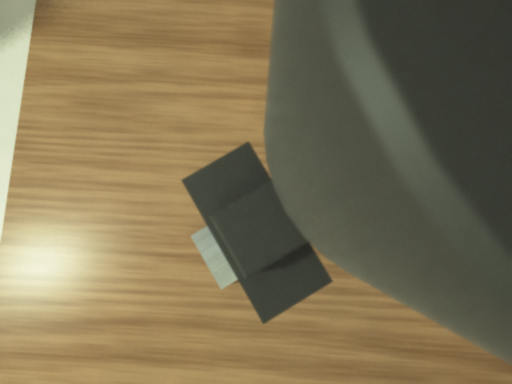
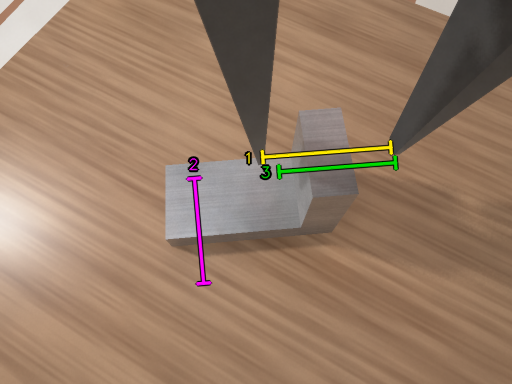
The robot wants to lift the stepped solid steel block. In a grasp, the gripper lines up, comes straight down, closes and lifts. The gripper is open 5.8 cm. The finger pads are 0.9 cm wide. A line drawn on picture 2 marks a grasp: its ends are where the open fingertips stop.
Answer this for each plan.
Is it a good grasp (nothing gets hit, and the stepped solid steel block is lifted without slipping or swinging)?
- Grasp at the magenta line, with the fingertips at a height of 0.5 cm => No
